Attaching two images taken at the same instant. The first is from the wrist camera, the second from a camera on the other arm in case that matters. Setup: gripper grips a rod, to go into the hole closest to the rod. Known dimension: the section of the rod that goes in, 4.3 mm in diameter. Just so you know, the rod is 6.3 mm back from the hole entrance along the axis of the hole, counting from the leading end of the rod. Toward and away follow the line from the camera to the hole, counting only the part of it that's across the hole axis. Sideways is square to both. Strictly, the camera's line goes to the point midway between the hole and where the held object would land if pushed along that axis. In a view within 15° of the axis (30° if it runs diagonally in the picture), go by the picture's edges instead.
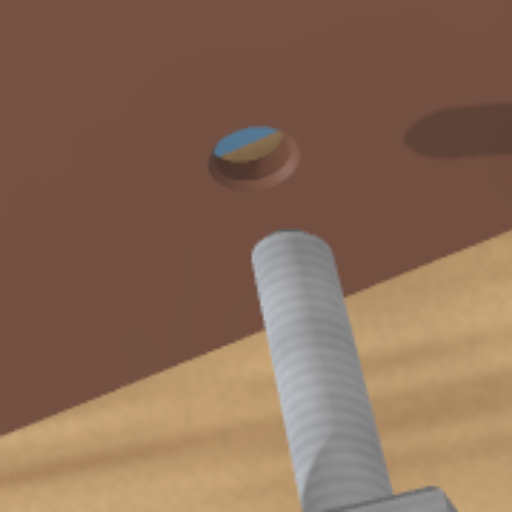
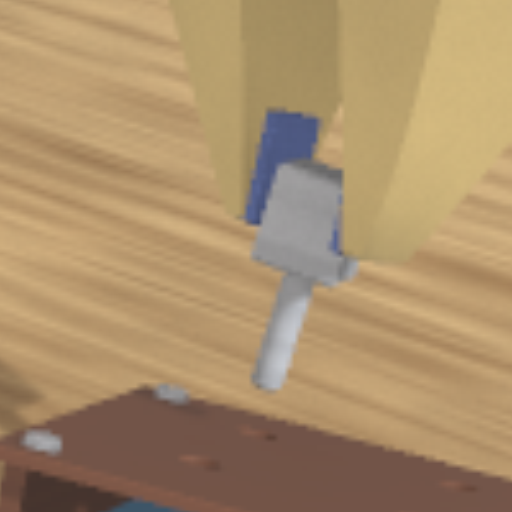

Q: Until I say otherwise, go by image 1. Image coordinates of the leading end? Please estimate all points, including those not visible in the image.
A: (289, 245)
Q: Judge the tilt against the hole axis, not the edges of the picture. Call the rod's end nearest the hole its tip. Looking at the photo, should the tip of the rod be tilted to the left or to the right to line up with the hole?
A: To the left.
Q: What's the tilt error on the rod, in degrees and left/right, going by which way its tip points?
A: 7° right
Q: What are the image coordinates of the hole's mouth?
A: (253, 159)
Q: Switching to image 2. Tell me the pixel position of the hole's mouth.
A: (258, 433)
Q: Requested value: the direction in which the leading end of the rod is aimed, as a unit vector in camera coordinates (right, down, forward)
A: [-0.29, 0.94, 0.19]
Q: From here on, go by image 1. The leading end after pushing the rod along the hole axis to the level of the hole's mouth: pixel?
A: (254, 150)
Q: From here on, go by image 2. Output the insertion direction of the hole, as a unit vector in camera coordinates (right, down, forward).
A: [-0.21, 0.97, 0.11]
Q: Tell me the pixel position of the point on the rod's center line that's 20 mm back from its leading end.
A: (309, 247)
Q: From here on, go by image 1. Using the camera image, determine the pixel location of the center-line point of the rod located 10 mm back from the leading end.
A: (330, 426)
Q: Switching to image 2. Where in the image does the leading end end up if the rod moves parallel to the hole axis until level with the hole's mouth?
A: (254, 433)
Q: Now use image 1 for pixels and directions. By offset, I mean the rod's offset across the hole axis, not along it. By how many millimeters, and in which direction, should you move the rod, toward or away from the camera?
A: 0.7 mm away from the camera
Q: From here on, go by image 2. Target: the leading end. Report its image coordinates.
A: (264, 388)
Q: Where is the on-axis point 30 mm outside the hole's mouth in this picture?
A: (305, 215)
